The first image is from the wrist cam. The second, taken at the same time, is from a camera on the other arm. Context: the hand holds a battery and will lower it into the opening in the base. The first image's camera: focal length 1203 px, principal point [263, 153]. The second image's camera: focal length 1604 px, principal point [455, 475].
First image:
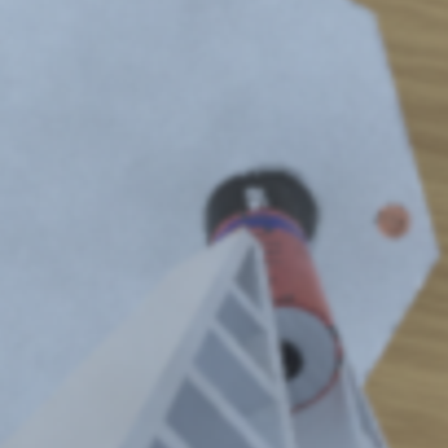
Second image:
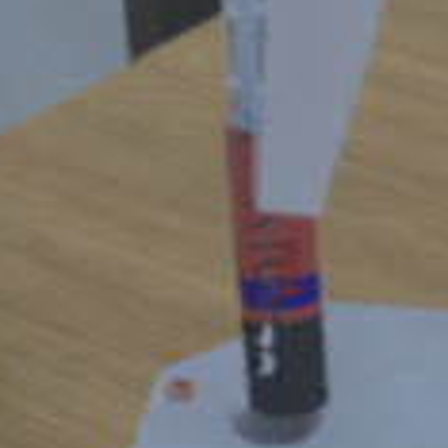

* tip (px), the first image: [249, 215]
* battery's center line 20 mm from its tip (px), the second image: [280, 295]
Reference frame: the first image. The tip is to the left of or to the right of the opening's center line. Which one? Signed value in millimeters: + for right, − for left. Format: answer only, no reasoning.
-3.2
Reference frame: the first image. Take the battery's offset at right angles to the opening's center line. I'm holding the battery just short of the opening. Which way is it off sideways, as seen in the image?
Left.
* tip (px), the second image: [289, 402]
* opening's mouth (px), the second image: [275, 417]
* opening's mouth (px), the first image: [271, 217]
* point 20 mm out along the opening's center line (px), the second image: [273, 323]
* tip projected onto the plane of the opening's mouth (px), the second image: [289, 424]
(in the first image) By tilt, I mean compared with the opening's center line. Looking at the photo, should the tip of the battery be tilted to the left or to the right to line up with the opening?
To the right.
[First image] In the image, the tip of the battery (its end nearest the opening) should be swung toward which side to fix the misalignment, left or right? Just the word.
right
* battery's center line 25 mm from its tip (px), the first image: [263, 276]
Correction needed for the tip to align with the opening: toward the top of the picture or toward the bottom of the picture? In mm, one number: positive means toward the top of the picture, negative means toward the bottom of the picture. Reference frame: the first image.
-1.0
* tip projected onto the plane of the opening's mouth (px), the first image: [251, 210]
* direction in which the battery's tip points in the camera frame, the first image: [-0.08, -0.28, 0.96]
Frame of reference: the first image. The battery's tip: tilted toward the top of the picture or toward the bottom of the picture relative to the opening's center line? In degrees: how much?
up, 11 degrees
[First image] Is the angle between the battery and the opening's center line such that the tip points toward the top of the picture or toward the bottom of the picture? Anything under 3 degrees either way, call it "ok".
up
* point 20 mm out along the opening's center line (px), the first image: [264, 238]
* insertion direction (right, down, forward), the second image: [-0.04, 0.79, 0.62]
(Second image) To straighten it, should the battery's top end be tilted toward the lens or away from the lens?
Toward the lens, 13 degrees.
